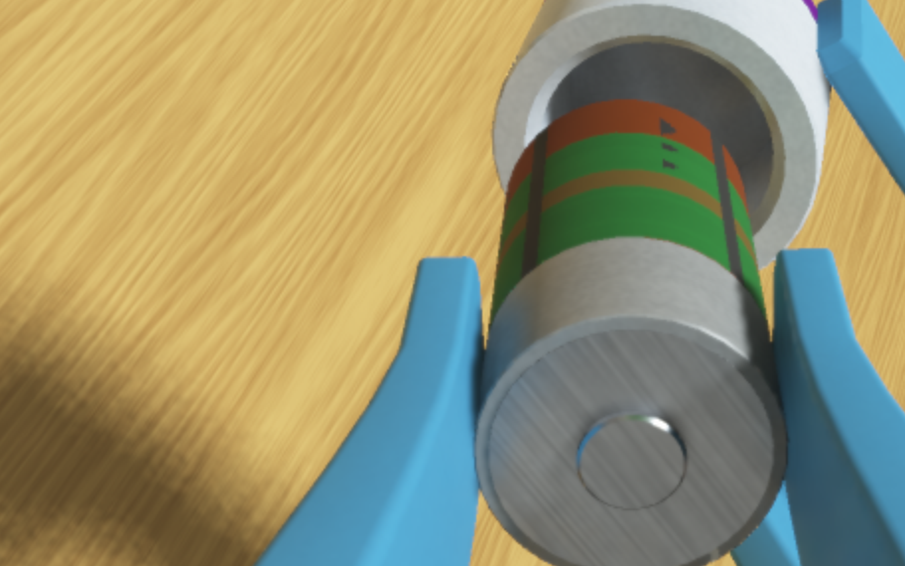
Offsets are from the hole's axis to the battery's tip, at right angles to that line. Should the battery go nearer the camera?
Yes

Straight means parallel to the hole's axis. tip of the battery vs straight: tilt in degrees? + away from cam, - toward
+8.0°

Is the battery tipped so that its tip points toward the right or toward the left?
Its tip points toward the left.

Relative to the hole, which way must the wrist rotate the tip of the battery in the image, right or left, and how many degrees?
Right, 7.6 degrees

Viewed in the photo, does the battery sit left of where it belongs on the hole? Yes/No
Yes
